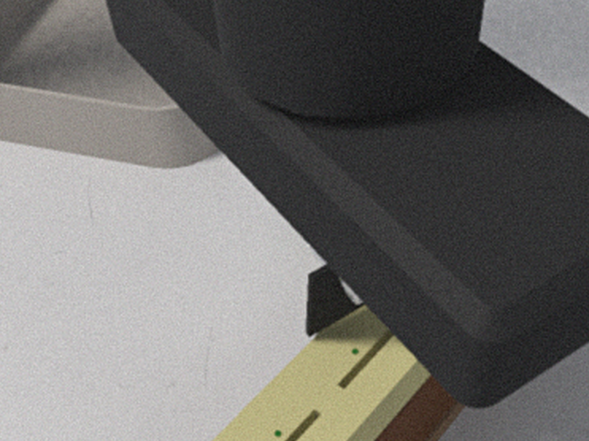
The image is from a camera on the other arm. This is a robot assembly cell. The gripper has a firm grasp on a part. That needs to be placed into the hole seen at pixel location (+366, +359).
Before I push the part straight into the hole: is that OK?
No. Tilt the part's top 3° left and 9° away from the camera, pivoting on its bottom. Turn it 17° counterclockwise, as seen from its top. Shift the part 8 mm right and 14 mm towards the camera. Then guide it straight in.
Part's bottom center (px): [340, 315]
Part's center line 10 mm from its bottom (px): [343, 298]
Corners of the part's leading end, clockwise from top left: [305, 332], [371, 294], [375, 299], [309, 338]
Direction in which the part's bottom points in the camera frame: [-0.03, 0.47, 0.88]
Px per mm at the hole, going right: 3.5
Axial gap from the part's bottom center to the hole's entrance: 2 mm
